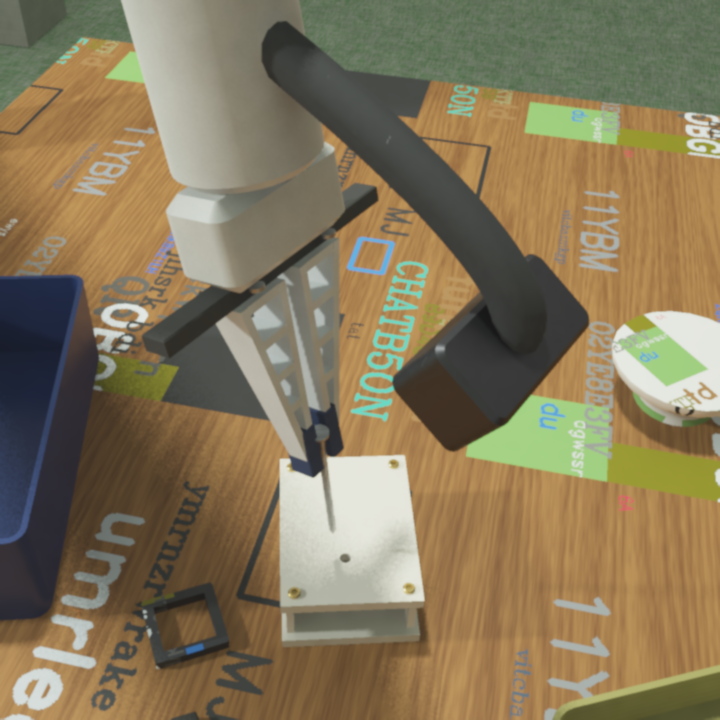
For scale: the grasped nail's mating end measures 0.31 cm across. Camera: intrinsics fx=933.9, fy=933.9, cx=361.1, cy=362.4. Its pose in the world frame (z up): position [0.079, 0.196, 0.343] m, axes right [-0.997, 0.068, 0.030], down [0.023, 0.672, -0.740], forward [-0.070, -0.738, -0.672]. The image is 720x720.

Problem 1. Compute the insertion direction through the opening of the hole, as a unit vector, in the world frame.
[0.00, 0.00, -1.00]
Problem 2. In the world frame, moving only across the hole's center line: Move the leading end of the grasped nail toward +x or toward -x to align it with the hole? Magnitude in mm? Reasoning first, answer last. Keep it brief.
Move to the right ≈ 5.1 mm, along [-1.00, 0.07, 0.00]
Move away from the viewer ≈ -2.4 mm, along [-0.07, -1.00, 0.00]
x: 5.1 × -1.0 + -2.4 × -0.07 = -4.9 mm
So: 4.9 mm -x
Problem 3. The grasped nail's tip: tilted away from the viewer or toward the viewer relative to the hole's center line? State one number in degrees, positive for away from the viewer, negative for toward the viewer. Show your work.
If it were straight, the grasped nail would be seen about 37° from end-on
It's seen about 29° from end-on
Its upper end leans 37 - 29 = 8° toward the viewer, so its tip points away from the viewer
So: 8
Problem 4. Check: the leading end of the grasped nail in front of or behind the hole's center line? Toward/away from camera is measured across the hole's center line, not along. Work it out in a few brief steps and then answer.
Tip at x=333, y=533, hole at x=345, y=558
Gap along the axis ≈ 12.6 mm
Pushed straight in, it lands at x=332, y=552
Its miss has a component of 4.9 px away from the viewer
Scale that way ≈ 2.02 px/mm
Offset = 4.9 / 2.02 = 2.4 mm
So: behind
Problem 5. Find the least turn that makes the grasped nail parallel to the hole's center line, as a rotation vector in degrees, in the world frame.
[9, -5, 0]
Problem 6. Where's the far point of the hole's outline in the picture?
x=345, y=553
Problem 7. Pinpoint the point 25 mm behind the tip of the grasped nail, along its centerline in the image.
x=328, y=501
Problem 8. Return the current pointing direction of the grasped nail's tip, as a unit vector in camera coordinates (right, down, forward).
[0.04, 0.63, 0.78]
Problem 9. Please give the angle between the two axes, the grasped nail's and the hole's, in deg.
10
